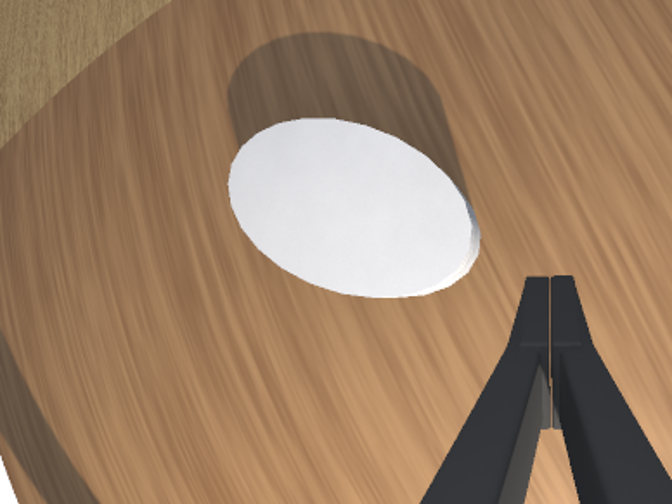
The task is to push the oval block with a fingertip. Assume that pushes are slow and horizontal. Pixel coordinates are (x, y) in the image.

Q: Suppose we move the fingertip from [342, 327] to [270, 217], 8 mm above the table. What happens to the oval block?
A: It slides, and turns clockwise by about 20° (seen from above).

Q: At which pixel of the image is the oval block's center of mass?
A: [348, 208]

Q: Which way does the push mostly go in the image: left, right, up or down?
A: up
